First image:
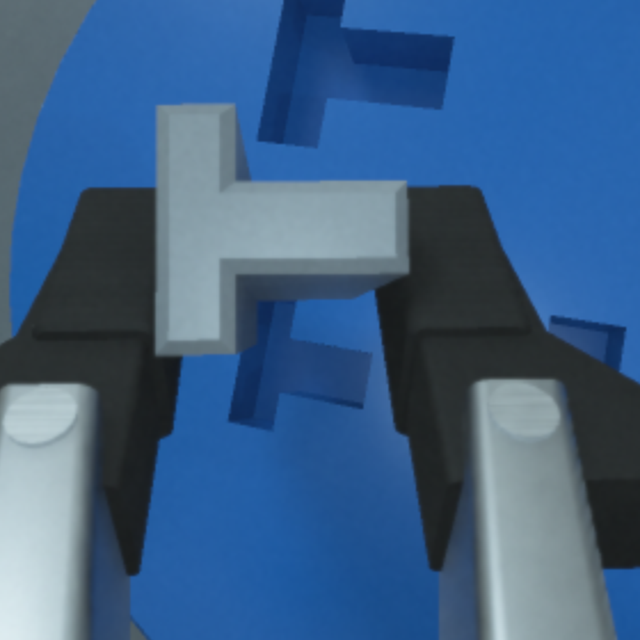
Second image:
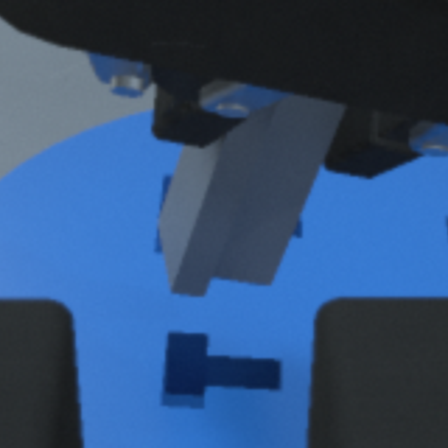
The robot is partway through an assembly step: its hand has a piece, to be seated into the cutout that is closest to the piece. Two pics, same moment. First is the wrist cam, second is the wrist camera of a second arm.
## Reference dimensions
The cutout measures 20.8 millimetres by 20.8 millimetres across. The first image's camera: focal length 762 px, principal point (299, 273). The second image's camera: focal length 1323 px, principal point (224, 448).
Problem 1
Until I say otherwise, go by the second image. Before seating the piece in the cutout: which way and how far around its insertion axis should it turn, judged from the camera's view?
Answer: clockwise 10.9°

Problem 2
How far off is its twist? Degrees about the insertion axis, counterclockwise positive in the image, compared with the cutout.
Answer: +10.9

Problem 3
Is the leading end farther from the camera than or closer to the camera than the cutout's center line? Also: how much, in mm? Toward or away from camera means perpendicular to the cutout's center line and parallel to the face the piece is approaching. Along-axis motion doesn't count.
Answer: Farther, 12.9 mm

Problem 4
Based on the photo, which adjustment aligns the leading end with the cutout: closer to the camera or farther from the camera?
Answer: Closer
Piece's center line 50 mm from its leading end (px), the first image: (282, 227)
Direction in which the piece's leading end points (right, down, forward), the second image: [-0.30, 0.69, 0.66]

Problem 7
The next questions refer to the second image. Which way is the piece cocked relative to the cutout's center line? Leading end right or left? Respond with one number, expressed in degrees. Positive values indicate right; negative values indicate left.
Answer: -14.2

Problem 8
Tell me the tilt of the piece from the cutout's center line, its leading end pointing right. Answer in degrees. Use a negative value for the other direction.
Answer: -14.2
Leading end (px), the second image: (214, 269)
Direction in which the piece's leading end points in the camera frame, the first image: [-0.02, 0.08, 1.00]
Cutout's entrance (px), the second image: (222, 371)

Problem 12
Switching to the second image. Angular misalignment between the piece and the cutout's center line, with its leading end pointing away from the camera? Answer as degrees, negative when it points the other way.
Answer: 0.7

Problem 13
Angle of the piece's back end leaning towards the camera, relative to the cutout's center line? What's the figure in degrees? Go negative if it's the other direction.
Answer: 0.7
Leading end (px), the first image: (282, 275)
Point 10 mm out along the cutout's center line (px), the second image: (226, 326)
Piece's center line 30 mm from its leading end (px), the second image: (268, 126)
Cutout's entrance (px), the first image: (302, 368)
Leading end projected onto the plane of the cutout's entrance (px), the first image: (301, 285)
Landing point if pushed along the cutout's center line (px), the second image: (211, 325)
